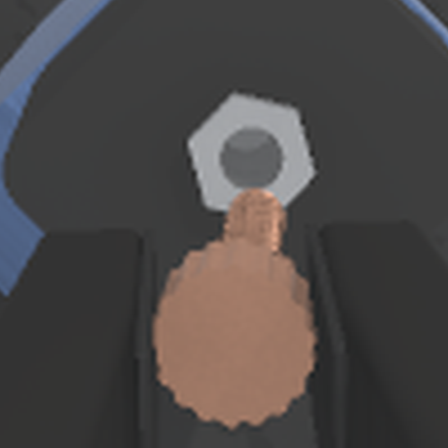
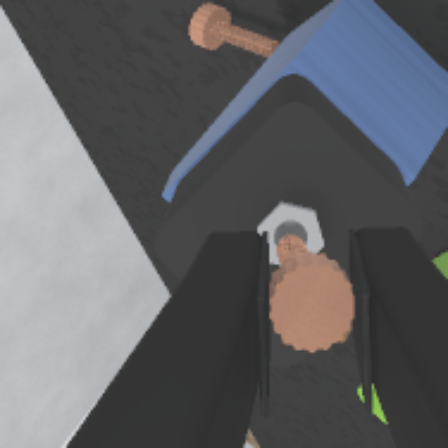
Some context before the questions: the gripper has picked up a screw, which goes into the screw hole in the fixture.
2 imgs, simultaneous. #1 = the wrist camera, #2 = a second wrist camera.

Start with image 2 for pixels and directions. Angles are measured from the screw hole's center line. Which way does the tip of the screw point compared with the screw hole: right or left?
Left

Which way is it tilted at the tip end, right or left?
left

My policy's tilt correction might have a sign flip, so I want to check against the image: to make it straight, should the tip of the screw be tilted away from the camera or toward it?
The tip should be tilted toward the camera.

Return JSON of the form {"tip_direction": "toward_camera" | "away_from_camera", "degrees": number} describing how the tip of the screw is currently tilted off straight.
{"tip_direction": "away_from_camera", "degrees": 4}

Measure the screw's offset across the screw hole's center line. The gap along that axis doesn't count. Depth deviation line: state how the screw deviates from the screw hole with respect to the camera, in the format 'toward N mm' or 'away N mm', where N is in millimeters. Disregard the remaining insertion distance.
toward 2.4 mm

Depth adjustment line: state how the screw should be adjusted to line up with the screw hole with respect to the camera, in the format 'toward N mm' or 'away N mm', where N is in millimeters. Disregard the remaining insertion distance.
away 2.4 mm
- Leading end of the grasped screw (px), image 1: (256, 215)
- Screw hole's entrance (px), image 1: (251, 159)
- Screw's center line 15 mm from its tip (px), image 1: (245, 275)
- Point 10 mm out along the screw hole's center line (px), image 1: (255, 185)
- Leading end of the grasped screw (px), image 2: (290, 248)
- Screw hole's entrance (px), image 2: (290, 237)
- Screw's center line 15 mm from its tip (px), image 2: (301, 275)
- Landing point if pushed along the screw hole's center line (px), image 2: (290, 226)
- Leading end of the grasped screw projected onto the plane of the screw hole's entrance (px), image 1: (252, 180)

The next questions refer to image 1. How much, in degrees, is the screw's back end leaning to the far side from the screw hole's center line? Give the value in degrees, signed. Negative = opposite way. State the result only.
+3

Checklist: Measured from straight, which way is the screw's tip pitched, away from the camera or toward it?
The tip is pitched 3° toward the camera.
